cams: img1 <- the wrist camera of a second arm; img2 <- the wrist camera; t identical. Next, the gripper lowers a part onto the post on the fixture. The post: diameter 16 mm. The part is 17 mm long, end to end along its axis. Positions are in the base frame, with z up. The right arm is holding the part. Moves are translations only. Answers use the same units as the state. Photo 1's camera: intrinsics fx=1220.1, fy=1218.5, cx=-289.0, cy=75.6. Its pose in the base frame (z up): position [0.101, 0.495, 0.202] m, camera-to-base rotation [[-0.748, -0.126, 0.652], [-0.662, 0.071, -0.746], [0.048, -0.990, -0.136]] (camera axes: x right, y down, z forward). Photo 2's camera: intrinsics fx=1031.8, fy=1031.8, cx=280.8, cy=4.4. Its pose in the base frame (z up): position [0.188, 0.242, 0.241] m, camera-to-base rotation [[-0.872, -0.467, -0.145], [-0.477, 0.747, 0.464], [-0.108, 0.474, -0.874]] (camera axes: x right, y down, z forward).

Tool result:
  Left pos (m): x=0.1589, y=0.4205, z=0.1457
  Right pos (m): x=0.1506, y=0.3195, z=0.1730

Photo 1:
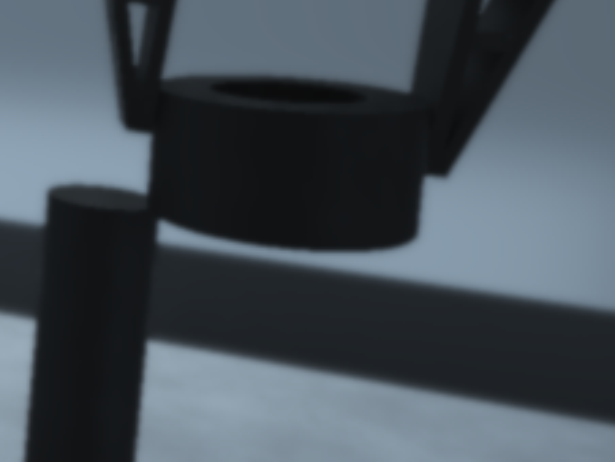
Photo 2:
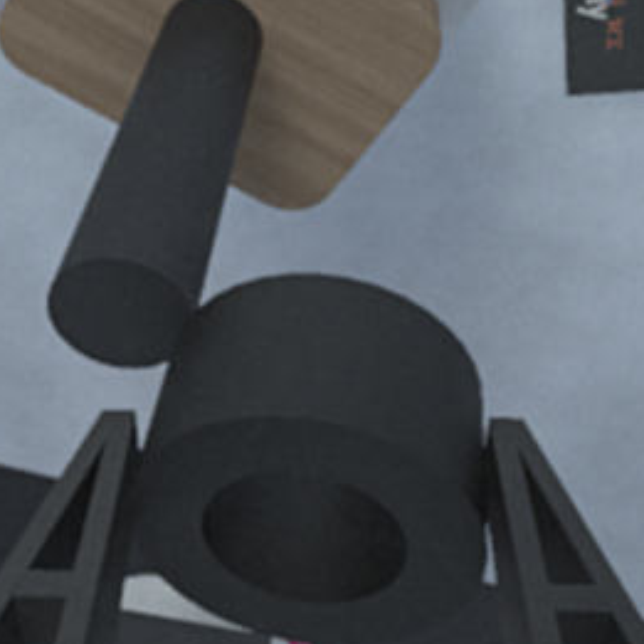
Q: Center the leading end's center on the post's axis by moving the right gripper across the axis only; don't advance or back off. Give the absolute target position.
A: x=0.1734, y=0.3235, z=0.1730
